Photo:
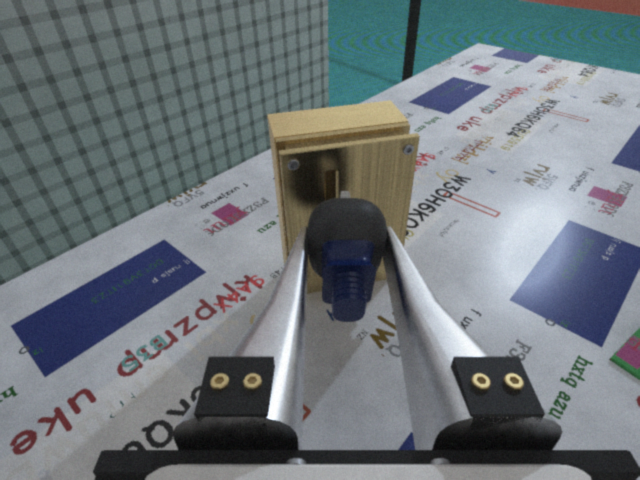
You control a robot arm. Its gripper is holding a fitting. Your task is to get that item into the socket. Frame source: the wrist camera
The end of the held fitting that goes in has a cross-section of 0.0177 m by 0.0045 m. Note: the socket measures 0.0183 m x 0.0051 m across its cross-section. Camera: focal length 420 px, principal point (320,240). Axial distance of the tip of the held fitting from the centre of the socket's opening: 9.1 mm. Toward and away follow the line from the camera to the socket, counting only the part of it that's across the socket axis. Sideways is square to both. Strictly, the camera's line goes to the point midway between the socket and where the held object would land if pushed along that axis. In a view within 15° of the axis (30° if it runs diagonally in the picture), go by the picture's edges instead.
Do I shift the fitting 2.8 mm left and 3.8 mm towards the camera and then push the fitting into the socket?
No. Tilt the fitting's rear end 16.0 degrees right and 7.9 degrees towards the camera, pivoting on its tip. Then make that move, and guide it straight in.

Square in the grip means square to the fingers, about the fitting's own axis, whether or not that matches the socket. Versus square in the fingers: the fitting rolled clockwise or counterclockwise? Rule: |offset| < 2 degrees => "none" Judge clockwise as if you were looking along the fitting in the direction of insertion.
none

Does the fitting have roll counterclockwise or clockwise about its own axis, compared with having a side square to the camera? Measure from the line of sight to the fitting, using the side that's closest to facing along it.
clockwise

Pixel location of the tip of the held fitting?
(344,201)

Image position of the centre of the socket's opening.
(331,188)

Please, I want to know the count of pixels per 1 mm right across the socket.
2.1

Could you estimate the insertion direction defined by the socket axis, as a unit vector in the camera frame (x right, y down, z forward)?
[-0.21, -0.63, 0.74]

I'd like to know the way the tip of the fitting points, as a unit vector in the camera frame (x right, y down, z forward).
[0.00, -0.80, 0.60]

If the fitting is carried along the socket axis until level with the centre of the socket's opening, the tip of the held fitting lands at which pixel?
(339,191)

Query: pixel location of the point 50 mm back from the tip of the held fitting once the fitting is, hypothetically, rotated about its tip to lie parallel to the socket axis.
(377,275)

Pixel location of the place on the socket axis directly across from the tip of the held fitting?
(336,198)
